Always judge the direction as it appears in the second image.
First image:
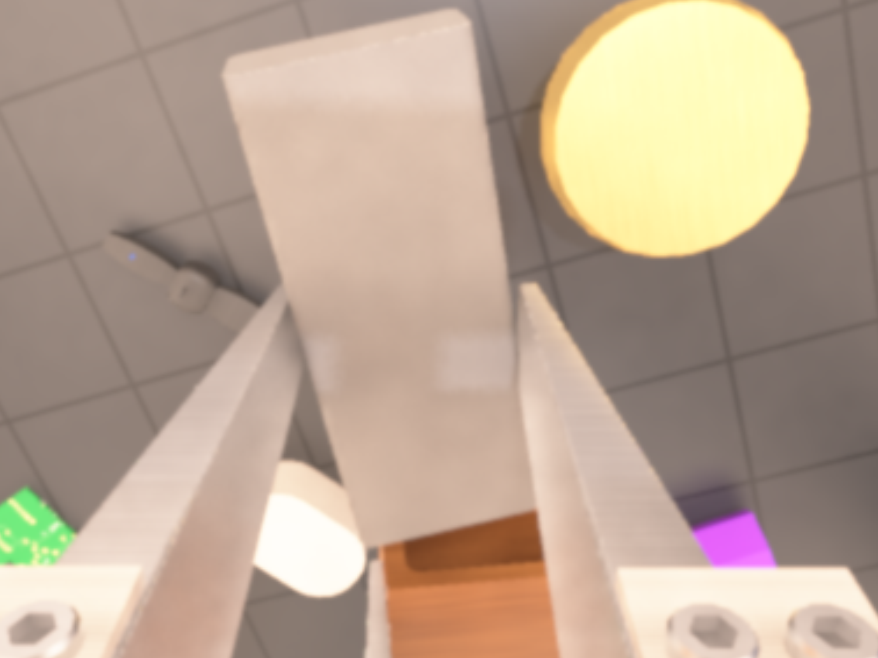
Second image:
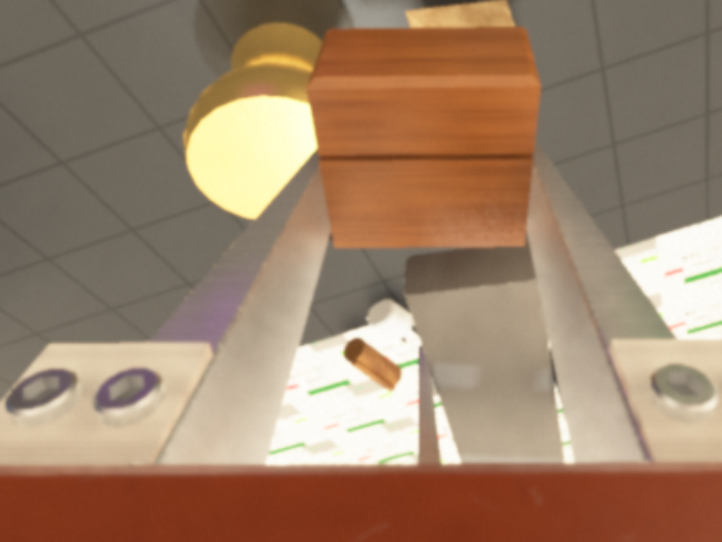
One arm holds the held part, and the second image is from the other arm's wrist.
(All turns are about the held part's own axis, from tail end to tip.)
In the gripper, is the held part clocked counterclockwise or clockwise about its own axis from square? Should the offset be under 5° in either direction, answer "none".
Clockwise

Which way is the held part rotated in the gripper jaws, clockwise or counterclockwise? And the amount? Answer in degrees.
8° clockwise
